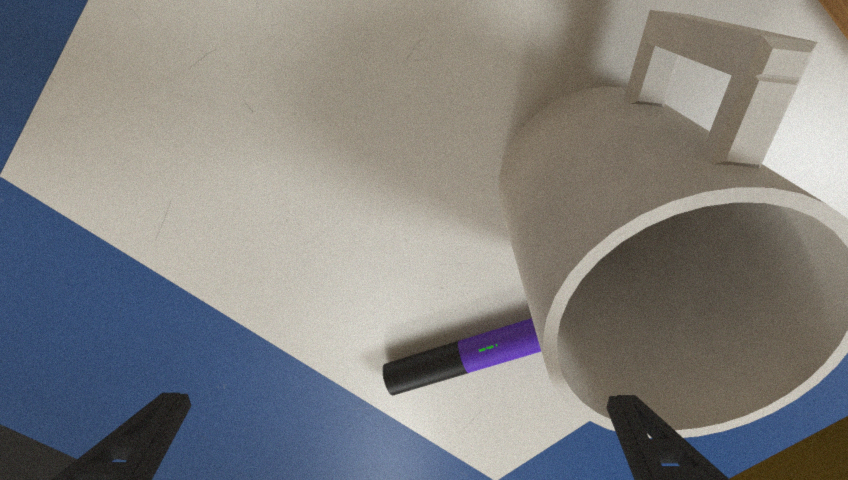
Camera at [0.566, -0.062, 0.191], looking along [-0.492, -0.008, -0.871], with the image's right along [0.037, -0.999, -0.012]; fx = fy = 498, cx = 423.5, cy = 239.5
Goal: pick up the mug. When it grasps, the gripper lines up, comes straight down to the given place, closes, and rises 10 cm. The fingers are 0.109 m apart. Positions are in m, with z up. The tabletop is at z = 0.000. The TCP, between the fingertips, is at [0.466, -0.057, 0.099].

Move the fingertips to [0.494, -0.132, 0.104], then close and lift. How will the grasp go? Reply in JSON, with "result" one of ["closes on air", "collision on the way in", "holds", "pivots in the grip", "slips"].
{"result": "closes on air"}

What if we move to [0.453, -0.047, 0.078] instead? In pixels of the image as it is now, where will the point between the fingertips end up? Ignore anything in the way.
[368, 376]

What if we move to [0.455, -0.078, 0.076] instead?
[465, 371]

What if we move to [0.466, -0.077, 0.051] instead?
[461, 295]

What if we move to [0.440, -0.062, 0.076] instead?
[414, 402]
